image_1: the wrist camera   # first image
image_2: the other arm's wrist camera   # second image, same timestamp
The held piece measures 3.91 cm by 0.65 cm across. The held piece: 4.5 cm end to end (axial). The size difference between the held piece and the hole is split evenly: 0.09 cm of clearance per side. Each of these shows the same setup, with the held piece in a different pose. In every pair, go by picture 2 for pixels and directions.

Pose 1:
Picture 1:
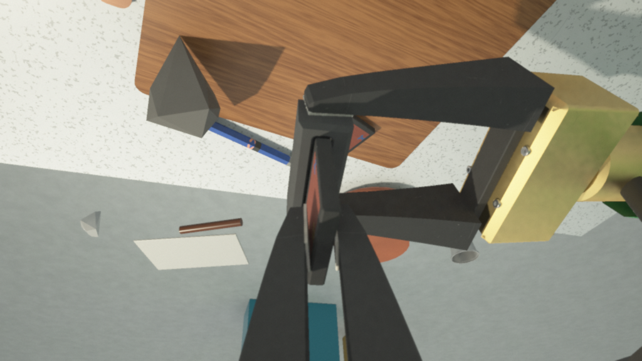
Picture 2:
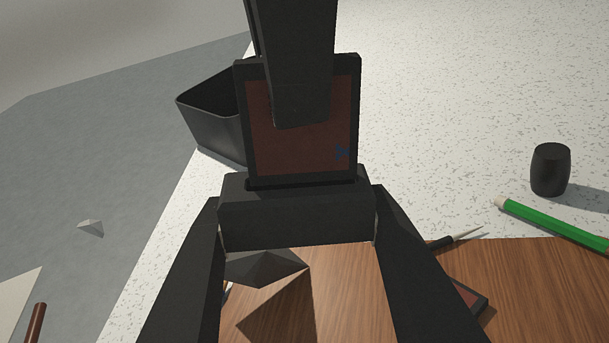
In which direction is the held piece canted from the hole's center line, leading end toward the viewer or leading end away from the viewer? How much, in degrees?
0.4° away
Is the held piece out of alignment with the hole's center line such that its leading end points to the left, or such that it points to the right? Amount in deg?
0.2° left
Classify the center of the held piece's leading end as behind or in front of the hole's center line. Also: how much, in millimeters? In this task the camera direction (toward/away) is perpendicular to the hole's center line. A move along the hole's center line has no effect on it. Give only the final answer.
0.0 mm
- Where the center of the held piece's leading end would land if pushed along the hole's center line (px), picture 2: (303, 179)
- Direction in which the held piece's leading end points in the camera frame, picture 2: [0.04, 0.83, 0.56]

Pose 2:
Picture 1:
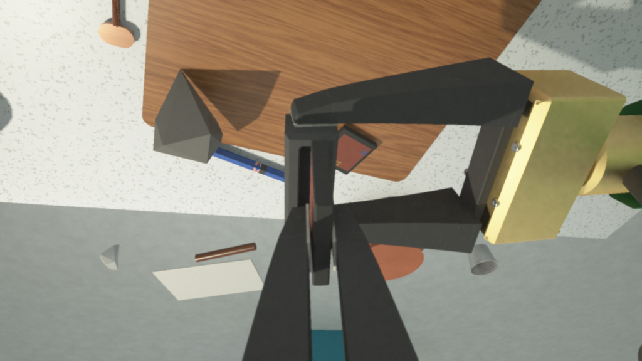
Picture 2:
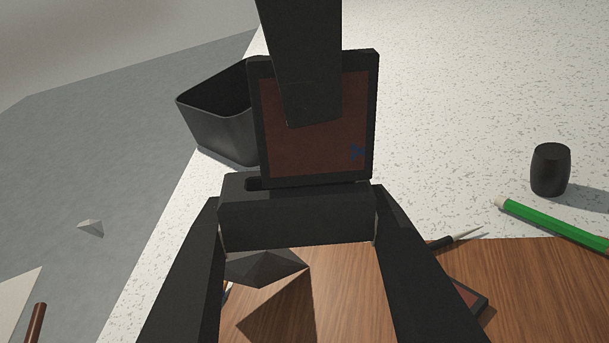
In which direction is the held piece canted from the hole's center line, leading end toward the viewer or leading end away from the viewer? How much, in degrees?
0.3° toward
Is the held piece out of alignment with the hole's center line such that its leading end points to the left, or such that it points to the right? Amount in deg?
0.2° right
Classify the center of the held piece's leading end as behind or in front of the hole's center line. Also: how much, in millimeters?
3.6 mm in front
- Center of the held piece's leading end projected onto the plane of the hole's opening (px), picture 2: (317, 184)
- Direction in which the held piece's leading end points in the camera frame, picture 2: [0.05, 0.83, 0.55]
